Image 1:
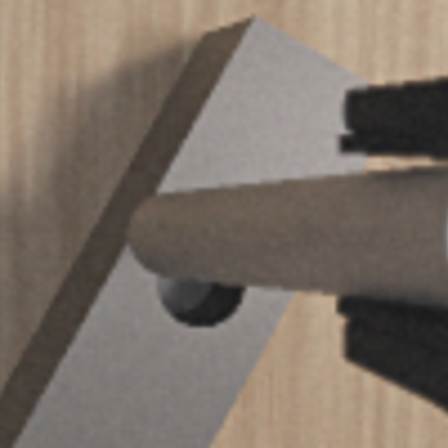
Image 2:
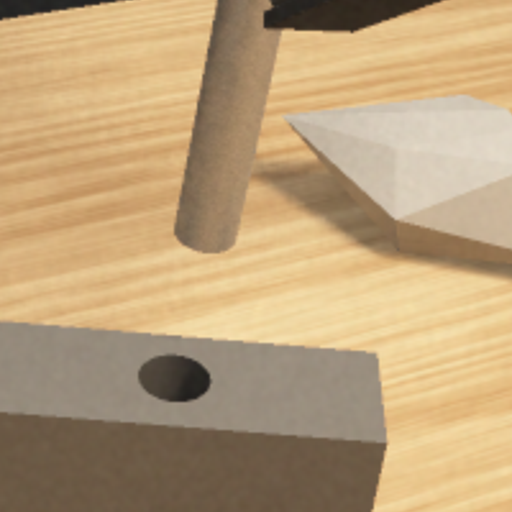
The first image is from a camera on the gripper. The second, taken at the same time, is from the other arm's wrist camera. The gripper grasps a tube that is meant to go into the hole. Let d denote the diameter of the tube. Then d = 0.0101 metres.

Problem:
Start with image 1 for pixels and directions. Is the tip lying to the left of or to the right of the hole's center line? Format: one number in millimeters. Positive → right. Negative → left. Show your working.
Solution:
Tip at (170, 234), hole at (201, 282)
Gap along the axis ≈ 21.9 mm
Pushed straight in, it lands at (145, 227)
Its miss has a component of 56.6 px left
Scale that way ≈ 7.63 px/mm
Offset = 56.6 / 7.63 = 7.4 mm
Answer: -7.4
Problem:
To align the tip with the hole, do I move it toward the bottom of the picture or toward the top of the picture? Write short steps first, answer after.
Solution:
Tip at (170, 234), hole at (201, 282)
Gap along the axis ≈ 21.9 mm
Pushed straight in, it lands at (145, 227)
Its miss has a component of 55.8 px toward the top of the picture
Scale that way ≈ 7.7 px/mm
Offset = 55.8 / 7.7 = 7.2 mm
Answer: down
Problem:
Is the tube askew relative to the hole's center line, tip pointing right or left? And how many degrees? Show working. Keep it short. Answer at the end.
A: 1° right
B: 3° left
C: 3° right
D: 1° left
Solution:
Tip at (170, 234)
50 mm back along its center line: (273, 235)
If it were straight, that would be at (248, 257)
The difference has a component of 24.6 px right
At about 10.38 px/mm, that's 24.6 / 10.38 = 2.4 mm
Its back end leans asin(2.4 / 50) = 3° that way, so its tip points left
Answer: B
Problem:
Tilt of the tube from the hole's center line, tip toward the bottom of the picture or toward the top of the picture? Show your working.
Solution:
Tip at (170, 234)
50 mm back along its center line: (273, 235)
If it were straight, that would be at (248, 257)
The difference has a component of 21.7 px toward the top of the picture
At about 10.58 px/mm, that's 21.7 / 10.58 = 2.1 mm
Its back end leans asin(2.1 / 50) = 2° that way, so its tip points toward the bottom of the picture
Answer: down
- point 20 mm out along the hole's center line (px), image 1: (228, 293)
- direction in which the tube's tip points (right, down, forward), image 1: [-0.26, 0.05, 0.96]
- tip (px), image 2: (205, 233)
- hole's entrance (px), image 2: (174, 378)
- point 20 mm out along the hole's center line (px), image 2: (186, 279)
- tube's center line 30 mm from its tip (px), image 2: (237, 73)
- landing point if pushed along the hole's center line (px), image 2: (191, 340)
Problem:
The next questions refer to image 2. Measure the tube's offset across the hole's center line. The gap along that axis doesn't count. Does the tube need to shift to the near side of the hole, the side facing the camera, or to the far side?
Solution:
near
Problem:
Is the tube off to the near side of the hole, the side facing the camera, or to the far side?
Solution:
far
